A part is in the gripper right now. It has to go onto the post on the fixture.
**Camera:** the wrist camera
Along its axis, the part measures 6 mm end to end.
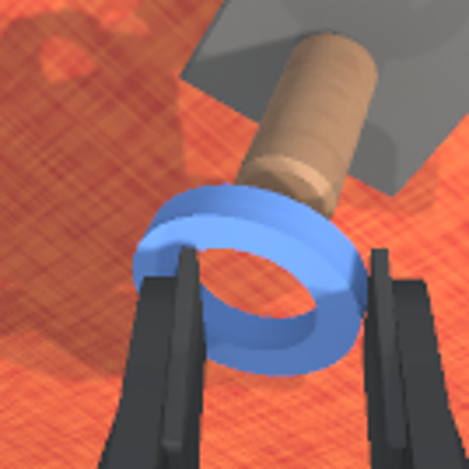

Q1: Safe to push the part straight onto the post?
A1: Not yet. Swing the part's tail end 2.0 degrees further from the camera, pivoting on its leading end. Shift the part 2.0 mm nearer to the camera. Then slide it straight on.

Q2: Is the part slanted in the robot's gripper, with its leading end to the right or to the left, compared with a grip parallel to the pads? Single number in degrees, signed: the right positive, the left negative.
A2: 15.0

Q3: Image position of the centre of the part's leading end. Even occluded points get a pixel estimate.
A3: (257,268)

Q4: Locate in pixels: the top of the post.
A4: (282,201)

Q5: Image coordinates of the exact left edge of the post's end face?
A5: (242,186)

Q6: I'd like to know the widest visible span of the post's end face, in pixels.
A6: 86

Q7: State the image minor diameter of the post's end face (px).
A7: 57

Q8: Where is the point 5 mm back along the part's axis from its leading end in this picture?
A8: (245,297)

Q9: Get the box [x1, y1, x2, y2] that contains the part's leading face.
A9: [149, 183, 369, 342]

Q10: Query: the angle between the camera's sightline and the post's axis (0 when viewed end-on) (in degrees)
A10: 47.1

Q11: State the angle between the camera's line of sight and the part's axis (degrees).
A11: 49.1

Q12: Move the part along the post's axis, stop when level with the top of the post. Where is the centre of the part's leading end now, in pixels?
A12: (279,211)
